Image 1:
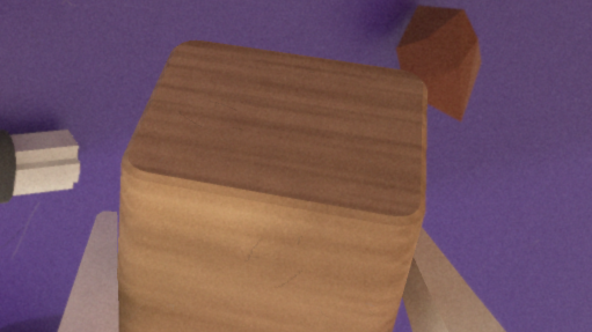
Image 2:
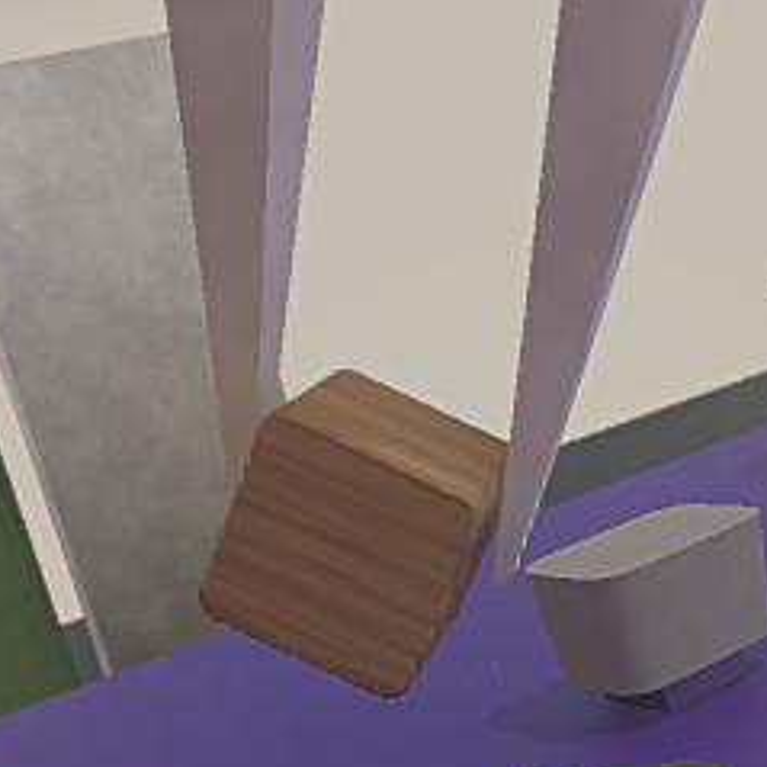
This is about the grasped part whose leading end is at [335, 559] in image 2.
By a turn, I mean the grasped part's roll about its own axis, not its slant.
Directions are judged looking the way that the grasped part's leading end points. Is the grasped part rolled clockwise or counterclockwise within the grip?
Counterclockwise
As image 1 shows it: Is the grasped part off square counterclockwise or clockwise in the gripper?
Clockwise
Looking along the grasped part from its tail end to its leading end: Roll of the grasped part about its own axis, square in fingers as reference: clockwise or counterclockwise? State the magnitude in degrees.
Counterclockwise, 15°
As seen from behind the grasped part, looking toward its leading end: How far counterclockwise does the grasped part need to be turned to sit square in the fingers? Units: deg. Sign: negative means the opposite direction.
-15
